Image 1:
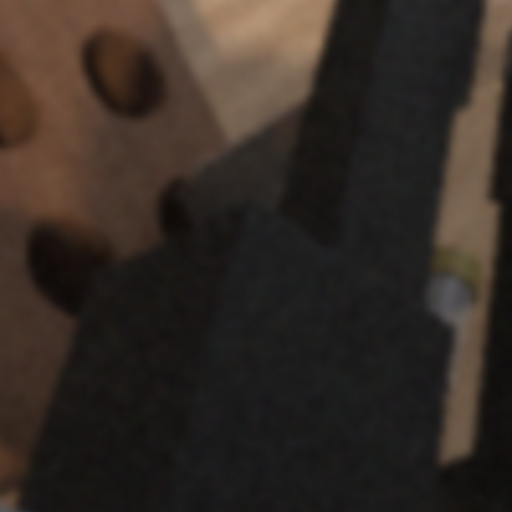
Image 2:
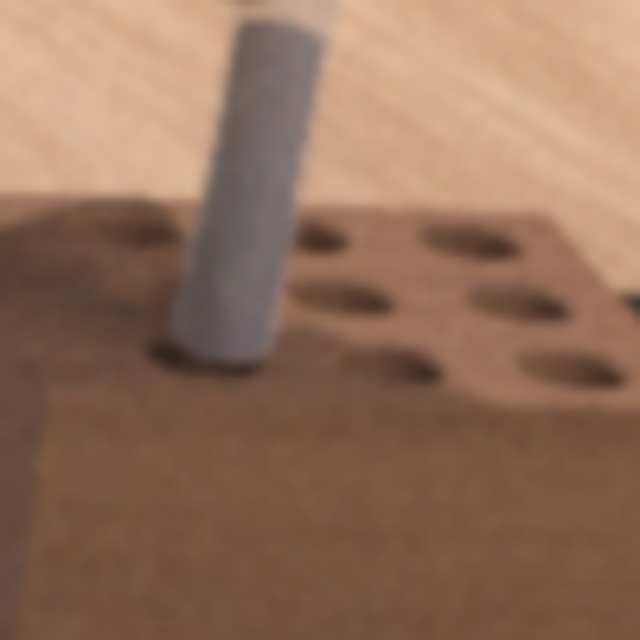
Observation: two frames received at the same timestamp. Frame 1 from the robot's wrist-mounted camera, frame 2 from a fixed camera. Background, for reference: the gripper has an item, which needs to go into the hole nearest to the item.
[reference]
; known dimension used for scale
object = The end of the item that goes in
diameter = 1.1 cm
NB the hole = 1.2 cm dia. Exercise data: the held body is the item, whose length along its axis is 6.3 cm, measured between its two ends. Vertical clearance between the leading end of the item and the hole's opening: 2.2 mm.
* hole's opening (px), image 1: (201, 225)
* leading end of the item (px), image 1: (215, 207)
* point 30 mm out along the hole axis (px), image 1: (366, 131)
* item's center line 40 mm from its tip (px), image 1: (447, 53)
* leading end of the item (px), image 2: (221, 342)
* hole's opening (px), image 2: (204, 357)
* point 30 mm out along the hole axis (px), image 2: (239, 89)
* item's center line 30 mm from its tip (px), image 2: (272, 80)
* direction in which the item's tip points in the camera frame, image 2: [-0.19, 0.96, 0.20]
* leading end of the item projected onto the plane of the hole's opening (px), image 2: (219, 362)
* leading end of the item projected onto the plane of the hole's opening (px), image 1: (204, 213)

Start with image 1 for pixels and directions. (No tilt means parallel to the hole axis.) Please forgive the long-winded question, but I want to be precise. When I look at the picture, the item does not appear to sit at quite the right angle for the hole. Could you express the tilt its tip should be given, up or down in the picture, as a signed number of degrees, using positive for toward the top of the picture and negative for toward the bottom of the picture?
+2°

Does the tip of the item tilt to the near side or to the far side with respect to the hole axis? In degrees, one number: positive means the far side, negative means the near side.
-3

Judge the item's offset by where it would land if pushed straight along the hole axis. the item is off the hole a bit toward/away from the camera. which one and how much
away, 1.6 mm

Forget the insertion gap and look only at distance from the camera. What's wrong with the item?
Too far from the camera.
